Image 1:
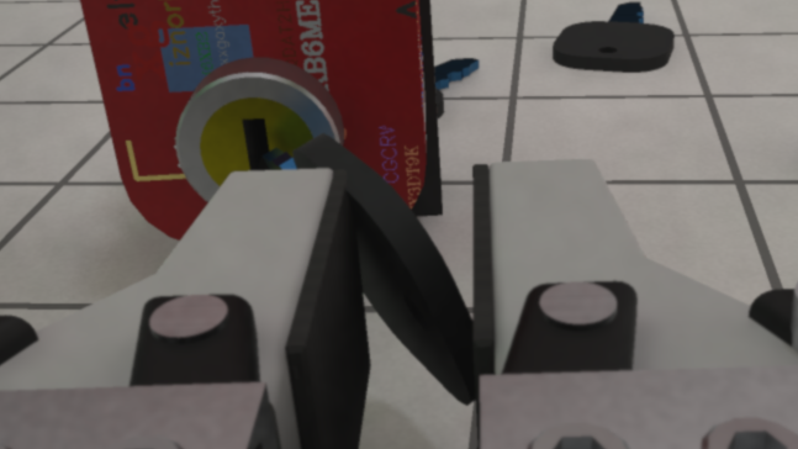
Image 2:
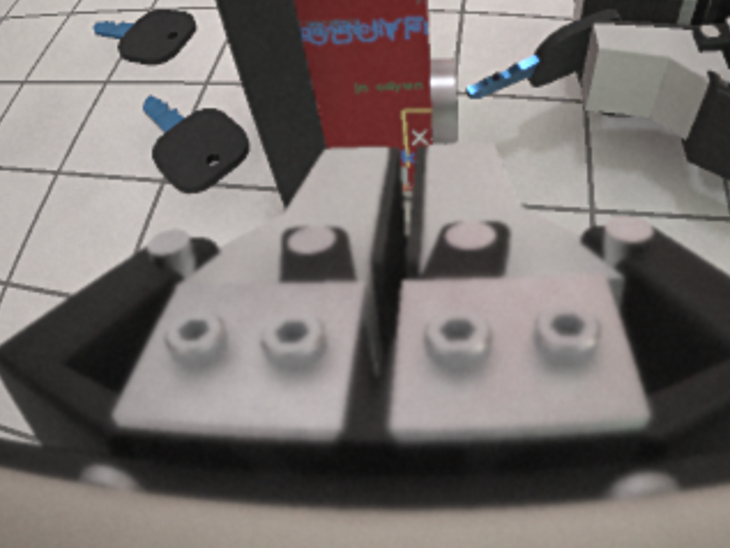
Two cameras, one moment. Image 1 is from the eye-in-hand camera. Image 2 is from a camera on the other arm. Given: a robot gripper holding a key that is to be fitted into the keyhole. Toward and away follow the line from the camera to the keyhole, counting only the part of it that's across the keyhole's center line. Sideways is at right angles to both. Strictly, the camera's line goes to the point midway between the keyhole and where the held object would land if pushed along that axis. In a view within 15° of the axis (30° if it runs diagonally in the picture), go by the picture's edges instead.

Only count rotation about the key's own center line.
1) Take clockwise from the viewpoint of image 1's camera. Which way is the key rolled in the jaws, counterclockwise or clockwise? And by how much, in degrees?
19° counterclockwise
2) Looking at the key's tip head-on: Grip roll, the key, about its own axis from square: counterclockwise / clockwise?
Clockwise
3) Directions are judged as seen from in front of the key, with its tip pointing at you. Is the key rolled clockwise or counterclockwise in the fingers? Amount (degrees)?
19° clockwise
